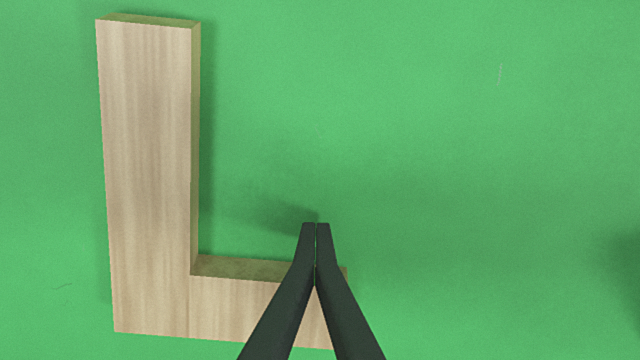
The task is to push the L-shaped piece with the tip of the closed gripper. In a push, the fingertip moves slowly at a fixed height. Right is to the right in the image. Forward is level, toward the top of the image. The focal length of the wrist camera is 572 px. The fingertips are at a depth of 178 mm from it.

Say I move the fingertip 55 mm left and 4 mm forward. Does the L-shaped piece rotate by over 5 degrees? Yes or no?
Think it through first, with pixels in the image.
The push goes from [315, 235] to [138, 223].
In the image, it goes mostly left.
The center of mass is at [194, 229].
The push's line passes through the center of mass.
Pushing left, through the center of mass, slides it with almost no turn.
Answer: No
